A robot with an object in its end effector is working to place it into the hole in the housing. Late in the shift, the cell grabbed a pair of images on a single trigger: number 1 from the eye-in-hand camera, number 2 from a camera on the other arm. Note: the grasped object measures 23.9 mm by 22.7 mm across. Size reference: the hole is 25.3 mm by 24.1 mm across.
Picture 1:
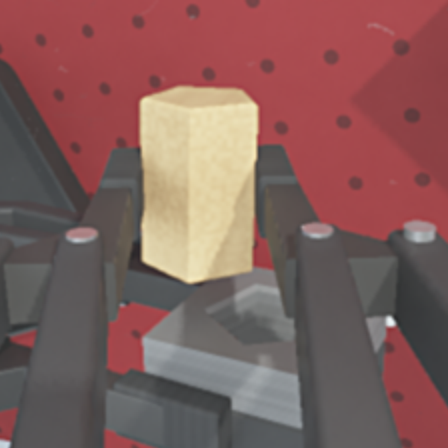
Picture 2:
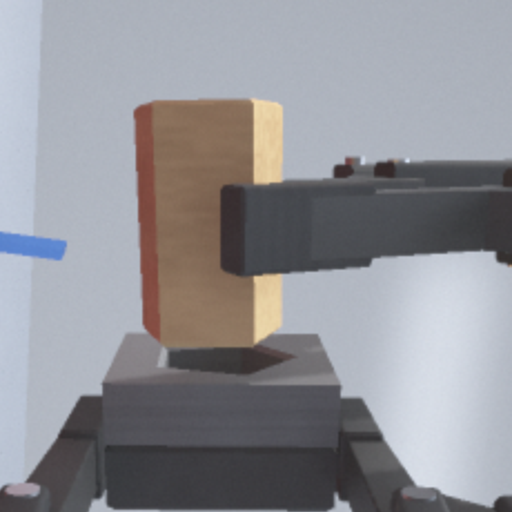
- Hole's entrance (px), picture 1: (271, 313)
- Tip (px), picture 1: (199, 261)
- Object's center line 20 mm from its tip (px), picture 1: (200, 174)
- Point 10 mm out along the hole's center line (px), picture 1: (272, 270)
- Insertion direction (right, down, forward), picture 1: [0.03, 0.95, 0.33]
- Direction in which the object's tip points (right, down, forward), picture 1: [0.00, 0.95, 0.32]
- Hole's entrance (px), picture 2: (221, 356)
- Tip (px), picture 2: (210, 335)
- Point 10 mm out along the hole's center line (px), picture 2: (222, 304)
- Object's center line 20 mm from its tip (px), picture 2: (208, 213)
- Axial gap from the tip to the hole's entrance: 8.1 mm
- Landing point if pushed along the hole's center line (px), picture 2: (210, 381)
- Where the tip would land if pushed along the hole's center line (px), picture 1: (200, 294)
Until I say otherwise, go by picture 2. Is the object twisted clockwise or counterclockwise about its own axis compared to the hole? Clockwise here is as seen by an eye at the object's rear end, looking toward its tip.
Counterclockwise
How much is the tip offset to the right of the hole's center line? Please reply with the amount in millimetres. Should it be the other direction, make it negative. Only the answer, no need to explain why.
-2.0
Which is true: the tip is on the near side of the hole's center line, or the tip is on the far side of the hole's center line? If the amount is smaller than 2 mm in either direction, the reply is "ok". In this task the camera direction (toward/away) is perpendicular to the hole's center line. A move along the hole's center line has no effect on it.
Near side
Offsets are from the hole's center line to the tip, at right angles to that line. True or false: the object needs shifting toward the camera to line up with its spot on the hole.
False
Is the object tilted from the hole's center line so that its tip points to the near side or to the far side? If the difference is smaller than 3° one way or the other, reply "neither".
neither
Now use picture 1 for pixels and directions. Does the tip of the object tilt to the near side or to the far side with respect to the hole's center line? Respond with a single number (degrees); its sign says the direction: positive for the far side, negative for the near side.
-1
